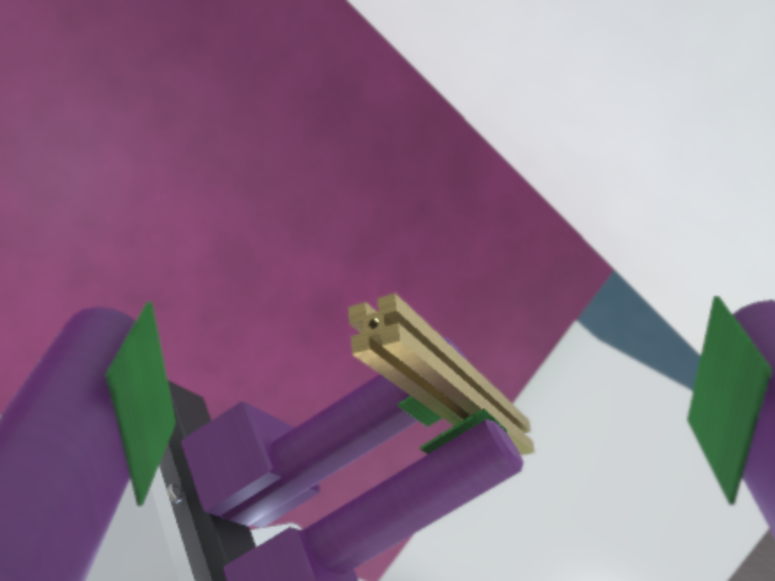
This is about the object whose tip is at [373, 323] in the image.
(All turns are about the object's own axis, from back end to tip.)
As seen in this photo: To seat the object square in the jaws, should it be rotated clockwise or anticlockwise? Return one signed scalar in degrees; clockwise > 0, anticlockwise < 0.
-20

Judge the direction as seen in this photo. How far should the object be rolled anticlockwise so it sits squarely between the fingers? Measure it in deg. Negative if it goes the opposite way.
20

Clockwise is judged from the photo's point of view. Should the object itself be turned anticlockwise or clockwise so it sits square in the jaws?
anticlockwise

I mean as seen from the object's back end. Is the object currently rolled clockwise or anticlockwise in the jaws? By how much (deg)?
anticlockwise, 20°
